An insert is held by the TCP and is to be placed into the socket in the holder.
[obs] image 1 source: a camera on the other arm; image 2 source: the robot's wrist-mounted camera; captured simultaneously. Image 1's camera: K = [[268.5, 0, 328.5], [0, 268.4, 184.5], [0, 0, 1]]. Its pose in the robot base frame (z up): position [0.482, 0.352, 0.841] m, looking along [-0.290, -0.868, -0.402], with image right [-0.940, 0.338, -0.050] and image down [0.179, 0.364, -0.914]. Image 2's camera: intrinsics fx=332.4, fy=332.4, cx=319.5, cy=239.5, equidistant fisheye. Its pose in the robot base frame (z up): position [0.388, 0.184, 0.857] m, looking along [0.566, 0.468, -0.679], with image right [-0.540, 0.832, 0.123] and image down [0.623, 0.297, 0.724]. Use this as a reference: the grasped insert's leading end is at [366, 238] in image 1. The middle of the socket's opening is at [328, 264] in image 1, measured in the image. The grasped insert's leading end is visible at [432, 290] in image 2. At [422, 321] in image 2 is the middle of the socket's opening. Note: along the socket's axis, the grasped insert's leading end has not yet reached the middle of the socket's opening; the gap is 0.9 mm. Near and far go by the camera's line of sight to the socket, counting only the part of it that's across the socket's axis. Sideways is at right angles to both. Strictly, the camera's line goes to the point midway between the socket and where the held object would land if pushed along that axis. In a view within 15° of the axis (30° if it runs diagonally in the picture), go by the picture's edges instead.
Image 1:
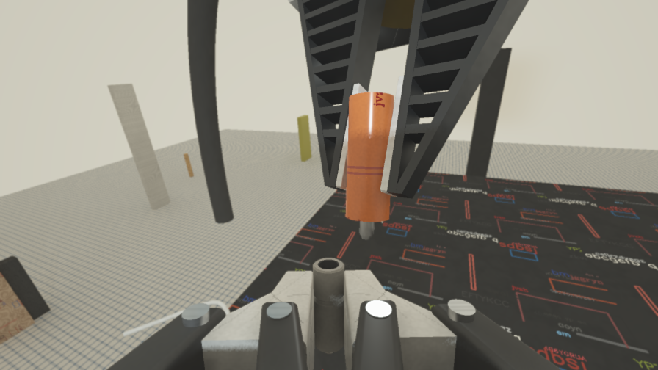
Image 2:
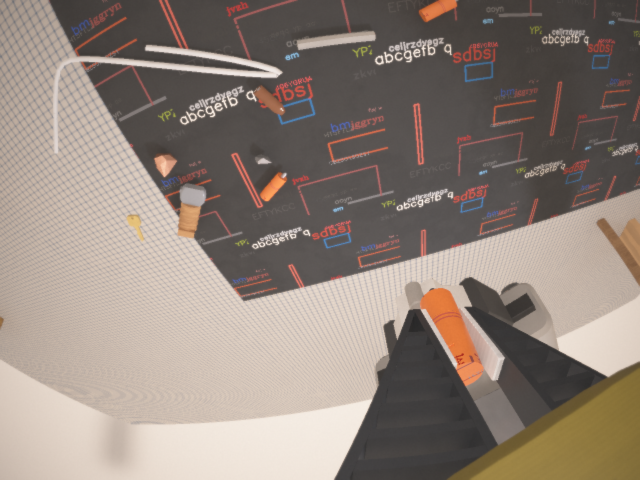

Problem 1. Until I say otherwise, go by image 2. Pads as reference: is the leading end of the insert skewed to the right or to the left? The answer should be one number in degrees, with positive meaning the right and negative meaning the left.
0
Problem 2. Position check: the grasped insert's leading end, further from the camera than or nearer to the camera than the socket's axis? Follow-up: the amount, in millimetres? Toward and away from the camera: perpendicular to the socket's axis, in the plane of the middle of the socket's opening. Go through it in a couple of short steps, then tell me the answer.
Image 2: leading end at [432, 290], socket at [422, 321]
Image 1: leading end at [366, 238], socket at [328, 264]
Let g be the gap along the axis, d the offset away from image 2's camera, and s the offset to the right in image 2
s ≈ 8.0 mm
In image 2 it looks -10.7 mm out along the axis: 0.78 g + 0.63 d - 0.02 s = -10.7
In image 1 it looks 7.7 mm out along the axis: 0.9 g - 0.43 d - 0.11 s = 7.7
Solving: g = 1.0 mm, d = -17.9 mm
Answer: Nearer, 17.9 mm
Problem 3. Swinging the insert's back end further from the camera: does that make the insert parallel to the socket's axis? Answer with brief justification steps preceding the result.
If it were straight, the insert would be seen about 47° from end-on
It's seen about 42° from end-on
Its back end leans 47 - 42 = 5° nearer to the camera, so its leading end points further from the camera
Answer: Yes
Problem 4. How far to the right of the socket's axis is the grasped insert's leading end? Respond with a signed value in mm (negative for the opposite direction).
8.0
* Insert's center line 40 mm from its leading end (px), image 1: [371, 109]
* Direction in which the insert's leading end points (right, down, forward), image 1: [-0.02, 0.99, 0.10]
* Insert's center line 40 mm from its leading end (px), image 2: [460, 367]
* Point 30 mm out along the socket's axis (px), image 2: [438, 377]
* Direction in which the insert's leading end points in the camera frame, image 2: [0.02, -0.50, 0.87]
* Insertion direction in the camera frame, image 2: [0.00, -0.56, 0.83]
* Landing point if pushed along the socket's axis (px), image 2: [431, 289]
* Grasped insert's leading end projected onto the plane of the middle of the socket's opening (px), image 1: [366, 241]
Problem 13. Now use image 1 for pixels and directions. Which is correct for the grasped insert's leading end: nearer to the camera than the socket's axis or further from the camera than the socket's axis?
Further
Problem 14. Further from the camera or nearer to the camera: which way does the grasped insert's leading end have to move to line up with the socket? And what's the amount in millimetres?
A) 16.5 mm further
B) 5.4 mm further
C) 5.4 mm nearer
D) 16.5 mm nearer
D
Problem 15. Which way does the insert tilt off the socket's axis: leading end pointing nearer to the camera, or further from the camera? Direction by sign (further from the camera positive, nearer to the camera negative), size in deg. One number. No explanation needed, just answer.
-4
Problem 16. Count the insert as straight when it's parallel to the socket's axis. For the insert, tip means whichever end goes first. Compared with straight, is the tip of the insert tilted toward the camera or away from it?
The tip is tilted 4° toward the camera.
